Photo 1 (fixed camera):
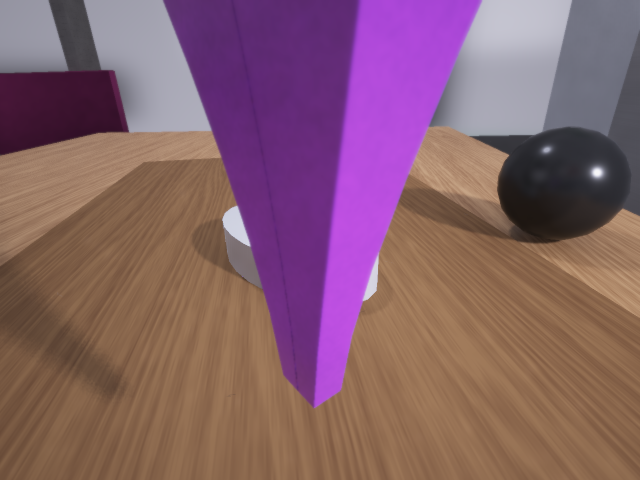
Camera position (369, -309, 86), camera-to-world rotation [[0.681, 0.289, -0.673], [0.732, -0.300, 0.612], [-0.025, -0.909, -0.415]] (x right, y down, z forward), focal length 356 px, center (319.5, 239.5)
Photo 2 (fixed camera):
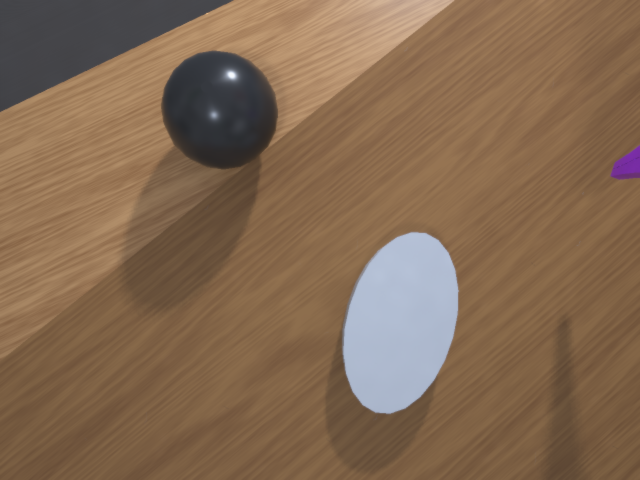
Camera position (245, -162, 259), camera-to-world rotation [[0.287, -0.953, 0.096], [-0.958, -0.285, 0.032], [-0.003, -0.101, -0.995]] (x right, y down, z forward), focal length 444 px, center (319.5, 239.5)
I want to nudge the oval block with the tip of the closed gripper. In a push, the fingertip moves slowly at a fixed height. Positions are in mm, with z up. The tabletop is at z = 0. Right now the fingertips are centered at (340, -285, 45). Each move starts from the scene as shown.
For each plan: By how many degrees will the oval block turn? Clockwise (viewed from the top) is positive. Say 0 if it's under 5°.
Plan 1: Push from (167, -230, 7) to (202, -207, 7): 9
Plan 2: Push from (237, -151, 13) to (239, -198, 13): 0
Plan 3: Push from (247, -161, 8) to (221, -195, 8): -23
